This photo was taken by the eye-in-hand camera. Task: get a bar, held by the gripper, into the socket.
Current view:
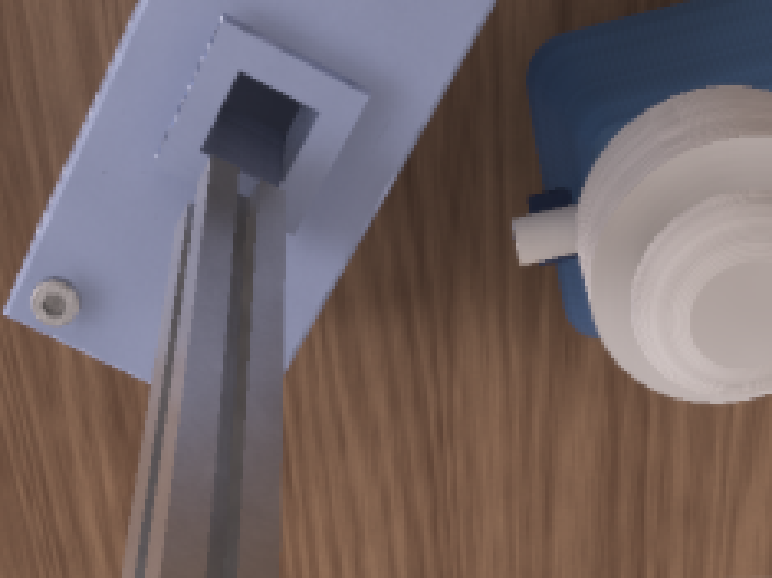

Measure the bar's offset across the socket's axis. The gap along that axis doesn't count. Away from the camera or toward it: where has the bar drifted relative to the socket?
Away from it
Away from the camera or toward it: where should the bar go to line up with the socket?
Toward it
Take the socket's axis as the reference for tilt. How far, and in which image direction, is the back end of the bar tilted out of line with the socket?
1.9° to the right
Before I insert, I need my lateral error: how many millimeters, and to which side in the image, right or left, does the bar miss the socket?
1.8 mm, left
